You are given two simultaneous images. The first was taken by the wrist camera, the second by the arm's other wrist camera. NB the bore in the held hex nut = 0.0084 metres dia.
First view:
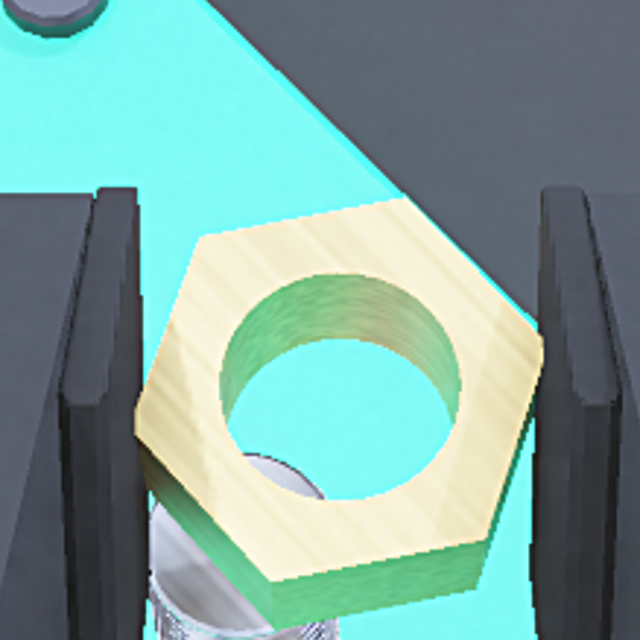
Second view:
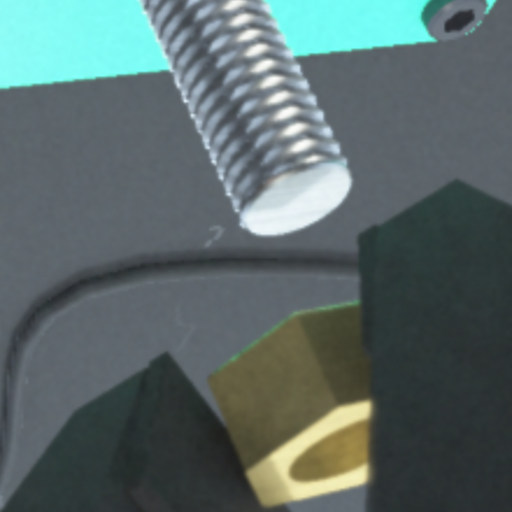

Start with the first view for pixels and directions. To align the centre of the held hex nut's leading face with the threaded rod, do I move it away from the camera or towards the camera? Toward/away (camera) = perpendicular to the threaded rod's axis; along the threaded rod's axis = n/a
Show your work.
The first view: leading end at (340, 446), threaded rod at (239, 541)
The second view: leading end at (307, 355), threaded rod at (298, 202)
Let g be the gap along the axis, d the offset away from the first view's camera, and s the offset to the right in the first view
s ≈ 4.0 mm
In the first view it looks 3.1 mm out along the axis: 0.29 g + 0.95 d - 0.06 s = 3.1
In the second view it looks 8.9 mm out along the axis: 0.89 g + 0.43 d + 0.13 s = 8.9
Solving: g = 9.1 mm, d = 0.8 mm
Final answer: towards
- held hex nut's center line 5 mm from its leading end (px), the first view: (340, 402)
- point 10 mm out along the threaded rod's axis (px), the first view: (230, 461)
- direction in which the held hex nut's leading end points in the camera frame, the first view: [0.00, 0.33, 0.94]
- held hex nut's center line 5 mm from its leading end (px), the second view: (339, 423)
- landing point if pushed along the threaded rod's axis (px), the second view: (252, 237)
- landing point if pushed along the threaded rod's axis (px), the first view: (340, 520)
